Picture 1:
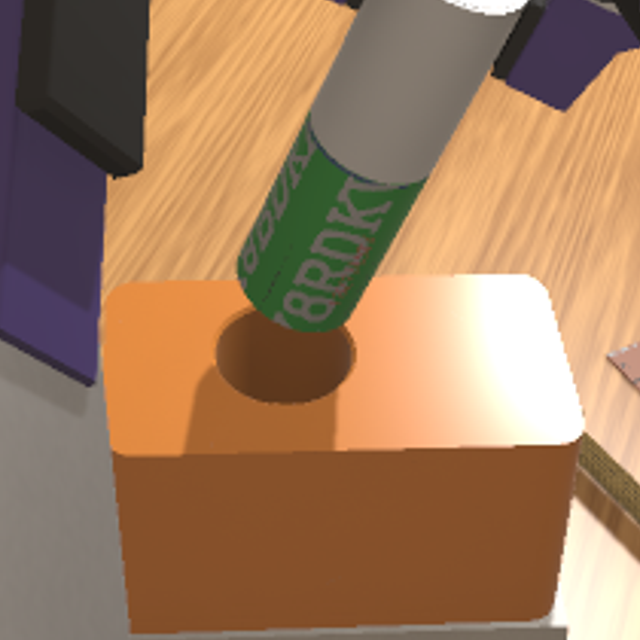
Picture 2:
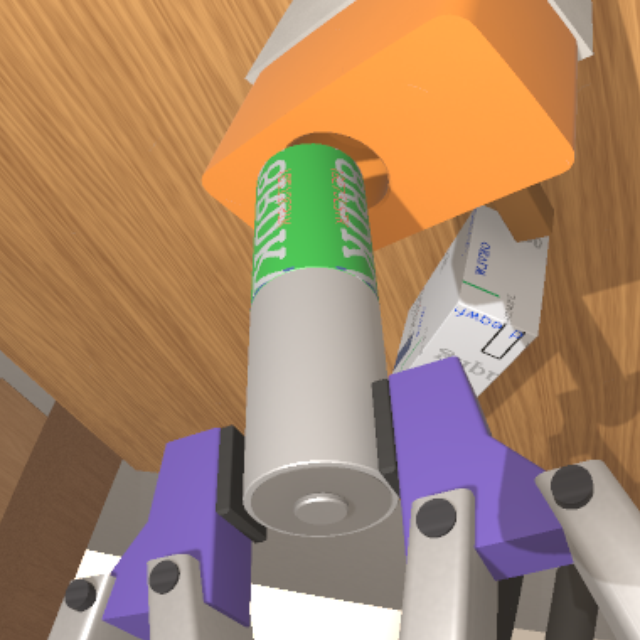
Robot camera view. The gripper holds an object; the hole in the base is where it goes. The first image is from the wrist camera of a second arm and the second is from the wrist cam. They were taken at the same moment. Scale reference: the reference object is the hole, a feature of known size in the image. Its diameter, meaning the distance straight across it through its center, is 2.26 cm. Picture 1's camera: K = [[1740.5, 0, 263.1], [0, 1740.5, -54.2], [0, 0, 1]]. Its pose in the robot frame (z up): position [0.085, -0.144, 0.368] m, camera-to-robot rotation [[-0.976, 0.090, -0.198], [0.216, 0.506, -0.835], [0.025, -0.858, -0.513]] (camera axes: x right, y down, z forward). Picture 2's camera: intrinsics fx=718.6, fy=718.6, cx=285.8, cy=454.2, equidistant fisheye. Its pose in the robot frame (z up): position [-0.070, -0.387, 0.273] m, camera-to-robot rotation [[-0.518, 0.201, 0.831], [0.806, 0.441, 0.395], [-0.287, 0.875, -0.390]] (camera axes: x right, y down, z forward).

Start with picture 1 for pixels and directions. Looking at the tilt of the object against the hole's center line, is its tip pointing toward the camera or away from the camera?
away

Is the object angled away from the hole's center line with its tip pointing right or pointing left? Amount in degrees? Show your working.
Tip at [295, 283]
50 mm back along its center line: [410, 64]
If it were straight, that would be at [307, 30]
The difference has a component of 104.2 px right
At about 6.71 px/mm, that's 104.2 / 6.71 = 15.5 mm
Its rear end leans asin(15.5 / 50) = 18° that way, so its tip points left
Answer: left, 18°

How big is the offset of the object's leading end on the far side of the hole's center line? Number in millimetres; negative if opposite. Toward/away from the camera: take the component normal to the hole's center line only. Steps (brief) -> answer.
Picture 1: tip at [295, 283], hole at [283, 351]
Picture 2: tip at [310, 186], hole at [334, 176]
Let g be the gap along the axis, d the offset away from picture 1's camera, and s the offset to the right in picture 1
s ≈ 1.5 mm
In picture 1 it looks 11.0 mm out along the axis: 0.72 g + 0.69 d = 11.0
In picture 2 it looks 3.6 mm out along the axis: 0.7 g - 0.42 d - 0.57 s = 3.6
Solving: g = 9.8 mm, d = 5.7 mm
Answer: 5.7

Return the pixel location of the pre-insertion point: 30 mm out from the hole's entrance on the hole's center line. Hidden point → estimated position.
[289, 208]

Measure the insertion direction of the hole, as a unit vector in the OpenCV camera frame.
[-0.03, 0.86, 0.51]

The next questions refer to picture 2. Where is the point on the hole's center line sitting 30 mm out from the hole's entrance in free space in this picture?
[294, 282]

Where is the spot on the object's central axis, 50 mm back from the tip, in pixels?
[317, 386]

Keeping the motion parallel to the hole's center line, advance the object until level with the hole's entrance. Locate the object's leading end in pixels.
[323, 155]

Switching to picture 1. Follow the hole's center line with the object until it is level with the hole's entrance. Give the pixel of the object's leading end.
[293, 327]

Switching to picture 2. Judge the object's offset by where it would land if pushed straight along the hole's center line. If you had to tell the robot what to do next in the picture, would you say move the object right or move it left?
I'd say move it right.

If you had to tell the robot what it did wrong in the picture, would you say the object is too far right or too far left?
I'd say it's too far left.

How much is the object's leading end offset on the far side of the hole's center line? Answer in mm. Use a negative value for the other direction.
-4.5

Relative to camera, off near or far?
Near
